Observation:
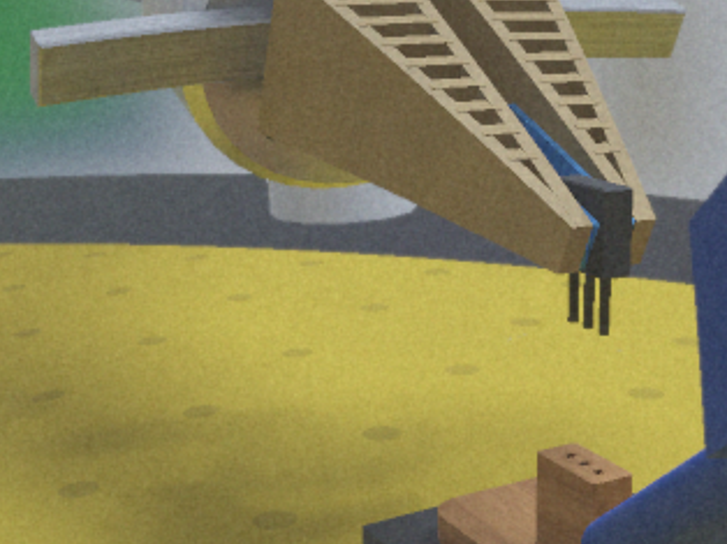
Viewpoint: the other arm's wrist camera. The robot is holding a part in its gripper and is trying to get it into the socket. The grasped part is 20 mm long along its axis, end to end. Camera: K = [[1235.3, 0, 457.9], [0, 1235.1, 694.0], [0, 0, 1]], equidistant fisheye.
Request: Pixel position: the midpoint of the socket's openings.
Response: (584, 462)
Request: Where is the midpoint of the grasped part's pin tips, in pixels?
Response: (588, 328)
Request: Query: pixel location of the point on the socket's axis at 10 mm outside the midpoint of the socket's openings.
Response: (586, 396)
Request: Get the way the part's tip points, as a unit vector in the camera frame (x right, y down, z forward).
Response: [0.01, 0.84, 0.55]
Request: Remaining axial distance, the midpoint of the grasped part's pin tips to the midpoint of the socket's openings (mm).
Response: 19.9 mm
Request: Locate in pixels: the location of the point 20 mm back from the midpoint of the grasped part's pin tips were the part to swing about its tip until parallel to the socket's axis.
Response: (591, 183)
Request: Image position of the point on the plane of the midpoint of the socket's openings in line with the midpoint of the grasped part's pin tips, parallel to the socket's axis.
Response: (583, 462)
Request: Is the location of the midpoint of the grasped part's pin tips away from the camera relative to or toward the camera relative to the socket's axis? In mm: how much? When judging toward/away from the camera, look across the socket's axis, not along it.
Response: 0.0 mm
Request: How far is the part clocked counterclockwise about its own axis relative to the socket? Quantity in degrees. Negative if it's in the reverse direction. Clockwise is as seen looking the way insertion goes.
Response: 0
